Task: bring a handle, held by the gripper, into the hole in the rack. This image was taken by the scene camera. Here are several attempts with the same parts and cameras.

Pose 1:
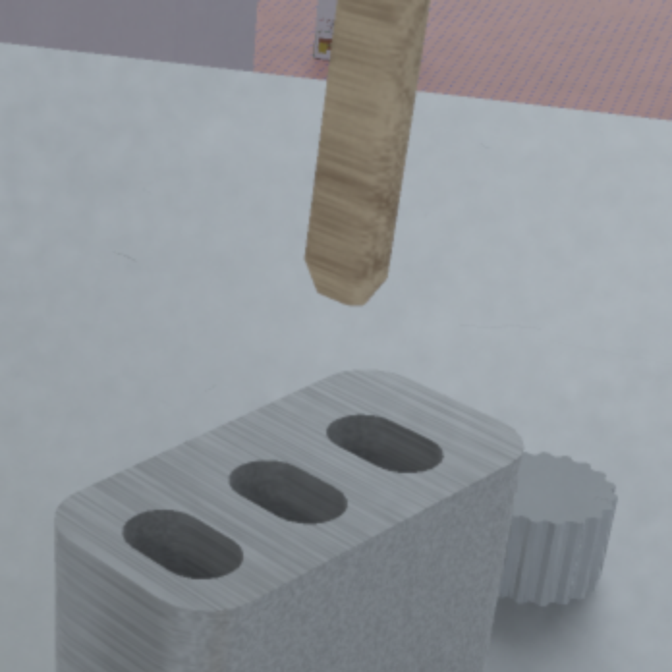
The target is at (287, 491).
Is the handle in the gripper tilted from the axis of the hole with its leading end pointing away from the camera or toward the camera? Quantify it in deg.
6° toward
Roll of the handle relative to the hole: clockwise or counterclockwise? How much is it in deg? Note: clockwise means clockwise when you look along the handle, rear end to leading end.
2° clockwise
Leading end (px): (341, 296)
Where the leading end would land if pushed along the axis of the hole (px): (323, 474)
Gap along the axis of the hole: 27.2 mm

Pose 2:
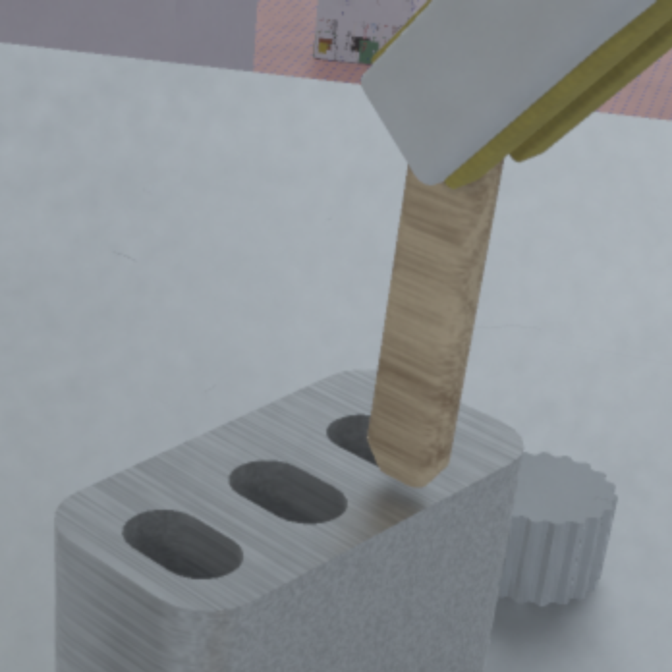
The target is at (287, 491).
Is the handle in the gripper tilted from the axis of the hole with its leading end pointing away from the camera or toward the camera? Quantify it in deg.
2° toward
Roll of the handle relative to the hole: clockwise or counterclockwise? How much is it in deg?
0°
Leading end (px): (403, 475)
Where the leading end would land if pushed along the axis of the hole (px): (402, 485)
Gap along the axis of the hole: 1.7 mm
